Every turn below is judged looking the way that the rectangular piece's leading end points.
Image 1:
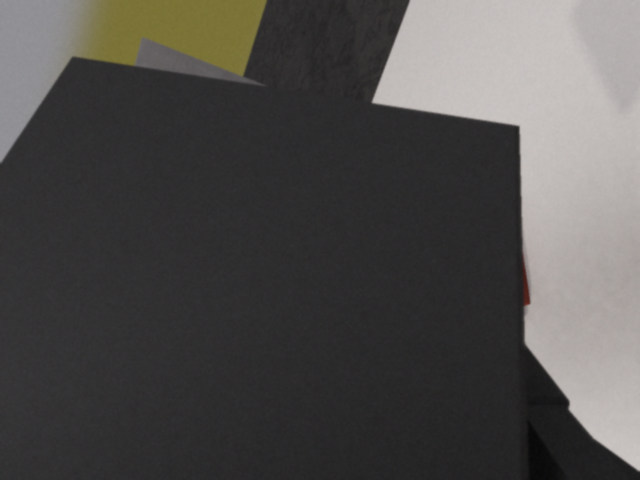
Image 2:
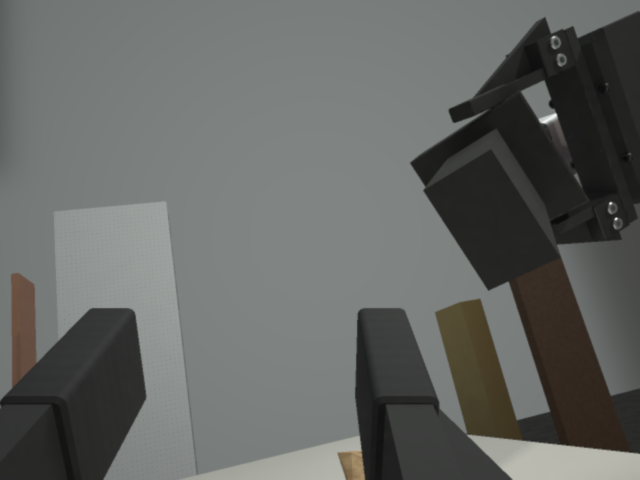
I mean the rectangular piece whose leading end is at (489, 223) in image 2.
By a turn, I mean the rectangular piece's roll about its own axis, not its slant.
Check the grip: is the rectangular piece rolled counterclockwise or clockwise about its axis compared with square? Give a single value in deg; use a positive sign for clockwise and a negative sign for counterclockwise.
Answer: 11.1
